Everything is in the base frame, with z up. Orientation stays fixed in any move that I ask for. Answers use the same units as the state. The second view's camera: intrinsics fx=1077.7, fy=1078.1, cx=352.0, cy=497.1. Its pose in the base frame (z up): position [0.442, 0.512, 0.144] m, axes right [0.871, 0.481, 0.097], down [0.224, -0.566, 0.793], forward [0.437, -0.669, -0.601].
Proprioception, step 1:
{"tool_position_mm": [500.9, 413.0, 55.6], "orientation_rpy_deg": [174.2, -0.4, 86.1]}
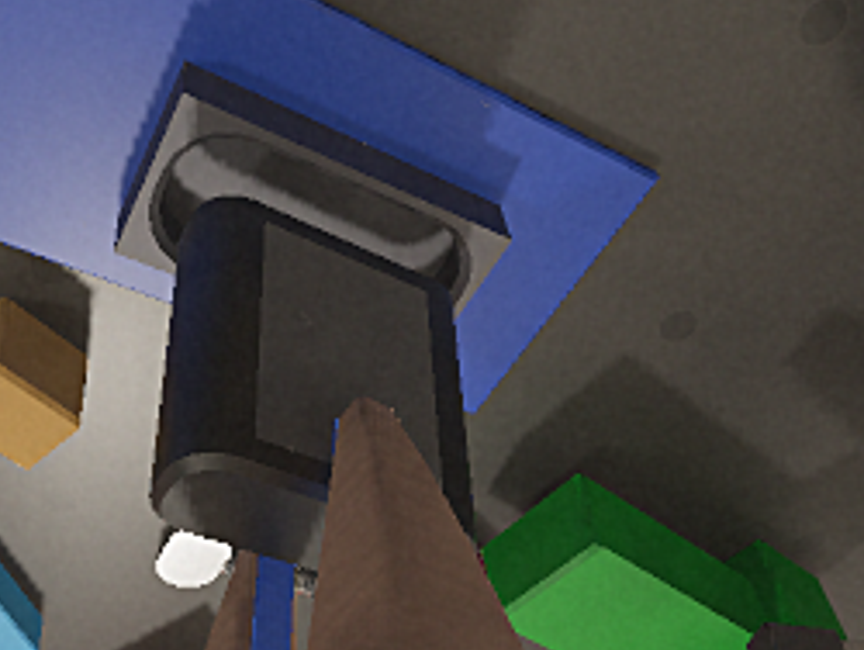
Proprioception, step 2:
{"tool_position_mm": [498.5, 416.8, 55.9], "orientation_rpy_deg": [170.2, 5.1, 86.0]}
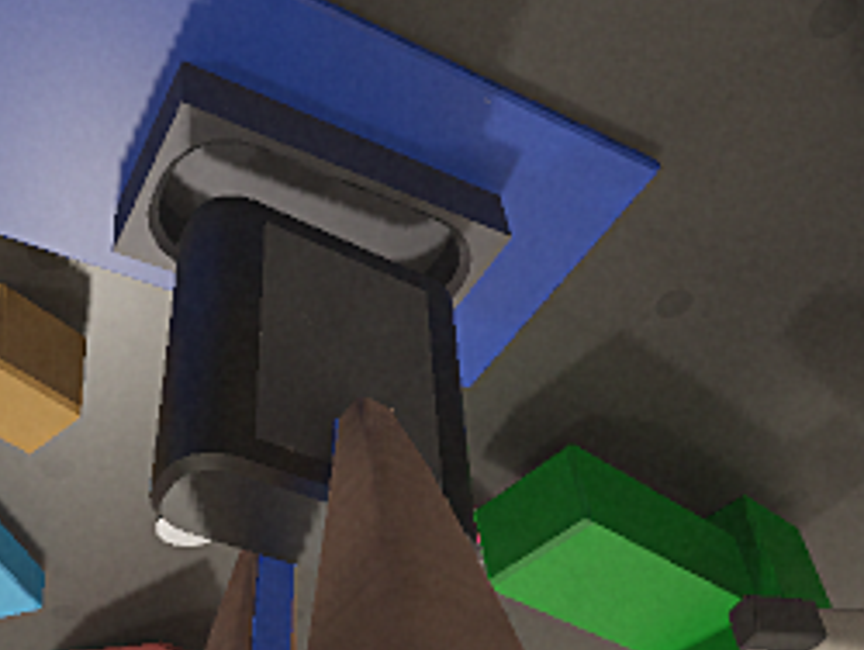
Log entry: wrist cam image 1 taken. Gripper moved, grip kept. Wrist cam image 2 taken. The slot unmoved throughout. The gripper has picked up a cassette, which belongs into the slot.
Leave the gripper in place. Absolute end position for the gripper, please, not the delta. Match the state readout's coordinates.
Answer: [498.5, 416.8, 55.9]
